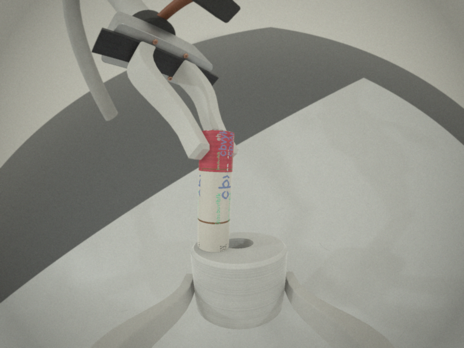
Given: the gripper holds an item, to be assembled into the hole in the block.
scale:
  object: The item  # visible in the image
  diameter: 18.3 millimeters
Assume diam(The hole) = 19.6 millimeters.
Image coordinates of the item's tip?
(213, 245)

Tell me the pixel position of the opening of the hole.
(237, 242)

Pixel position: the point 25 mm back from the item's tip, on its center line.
(214, 205)

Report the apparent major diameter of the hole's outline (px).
31 px

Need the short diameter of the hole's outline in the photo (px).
10 px

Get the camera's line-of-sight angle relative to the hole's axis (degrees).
70°

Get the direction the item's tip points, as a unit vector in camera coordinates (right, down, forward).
[-0.05, 1.00, 0.08]

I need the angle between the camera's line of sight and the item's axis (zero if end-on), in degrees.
64°

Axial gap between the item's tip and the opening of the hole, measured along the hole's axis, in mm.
1 mm

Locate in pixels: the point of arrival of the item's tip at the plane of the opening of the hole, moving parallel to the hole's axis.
(213, 247)

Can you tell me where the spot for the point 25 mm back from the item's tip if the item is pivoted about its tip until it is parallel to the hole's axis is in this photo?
(211, 204)

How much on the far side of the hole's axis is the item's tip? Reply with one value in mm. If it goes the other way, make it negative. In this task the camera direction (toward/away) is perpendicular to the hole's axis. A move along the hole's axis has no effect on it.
-7

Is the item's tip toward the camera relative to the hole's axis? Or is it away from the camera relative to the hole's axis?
Toward

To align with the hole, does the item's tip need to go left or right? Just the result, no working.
Right

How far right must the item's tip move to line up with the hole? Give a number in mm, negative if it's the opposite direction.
15

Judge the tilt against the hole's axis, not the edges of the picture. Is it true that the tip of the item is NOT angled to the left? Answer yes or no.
no

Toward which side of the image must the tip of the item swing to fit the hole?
Right

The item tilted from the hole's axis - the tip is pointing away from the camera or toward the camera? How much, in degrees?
Away, 5°

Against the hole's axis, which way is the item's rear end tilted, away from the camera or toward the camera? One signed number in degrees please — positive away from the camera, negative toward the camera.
-5
